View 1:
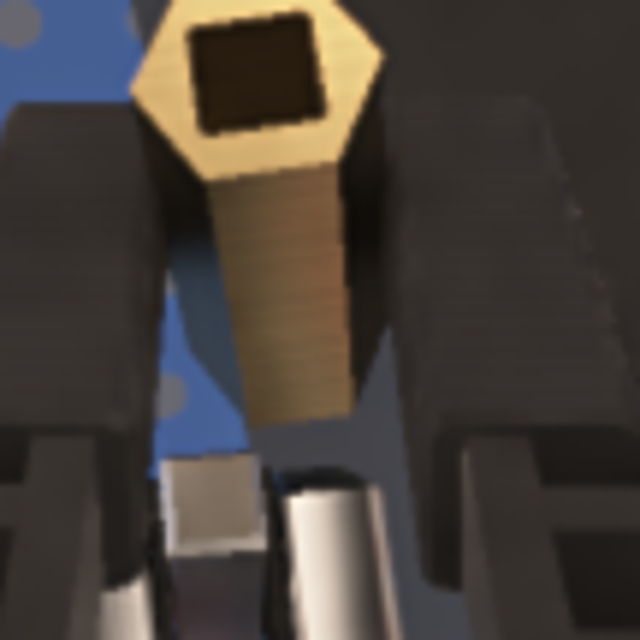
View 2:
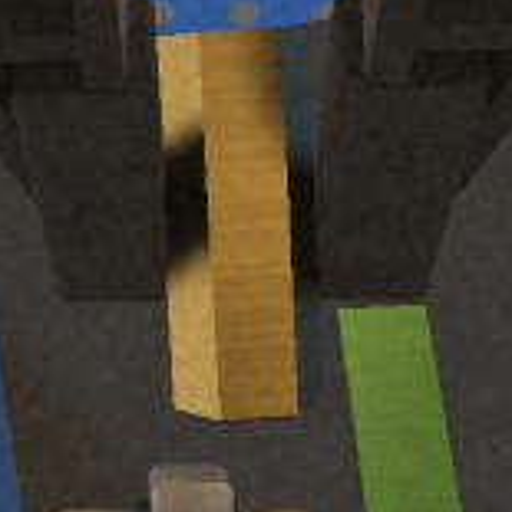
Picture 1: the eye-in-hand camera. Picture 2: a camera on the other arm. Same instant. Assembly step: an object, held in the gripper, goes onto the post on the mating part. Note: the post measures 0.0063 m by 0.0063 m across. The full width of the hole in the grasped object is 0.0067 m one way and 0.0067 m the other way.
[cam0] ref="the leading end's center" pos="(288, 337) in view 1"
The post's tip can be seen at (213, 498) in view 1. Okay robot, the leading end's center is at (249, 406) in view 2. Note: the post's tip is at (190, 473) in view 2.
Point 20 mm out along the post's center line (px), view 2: (195, 231)
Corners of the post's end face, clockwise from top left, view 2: (156, 464), (219, 464), (226, 482), (160, 481)
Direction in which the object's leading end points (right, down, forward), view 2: [0.07, 0.98, 0.16]
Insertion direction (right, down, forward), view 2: [0.00, 0.99, 0.16]
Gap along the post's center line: 3.8 mm
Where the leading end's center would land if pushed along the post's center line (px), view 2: (248, 447)
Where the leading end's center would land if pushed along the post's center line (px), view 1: (287, 361)
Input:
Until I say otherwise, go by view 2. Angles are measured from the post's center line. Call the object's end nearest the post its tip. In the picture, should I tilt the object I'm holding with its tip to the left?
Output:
Yes
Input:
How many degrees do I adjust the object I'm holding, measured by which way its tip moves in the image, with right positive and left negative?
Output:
-4°
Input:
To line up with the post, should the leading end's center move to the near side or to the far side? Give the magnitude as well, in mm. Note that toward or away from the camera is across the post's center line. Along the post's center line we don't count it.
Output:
Near side, 9.1 mm
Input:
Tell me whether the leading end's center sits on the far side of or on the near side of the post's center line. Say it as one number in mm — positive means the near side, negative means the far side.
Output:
-9.1
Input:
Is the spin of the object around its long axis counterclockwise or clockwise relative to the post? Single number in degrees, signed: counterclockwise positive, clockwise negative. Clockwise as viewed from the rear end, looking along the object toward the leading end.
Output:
1
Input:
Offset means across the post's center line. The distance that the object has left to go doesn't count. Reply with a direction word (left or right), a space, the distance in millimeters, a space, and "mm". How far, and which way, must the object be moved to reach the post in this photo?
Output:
left 4.8 mm
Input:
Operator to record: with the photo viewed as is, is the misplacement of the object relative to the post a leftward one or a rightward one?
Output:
Rightward
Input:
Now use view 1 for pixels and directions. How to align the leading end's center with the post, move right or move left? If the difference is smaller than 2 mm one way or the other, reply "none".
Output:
Left
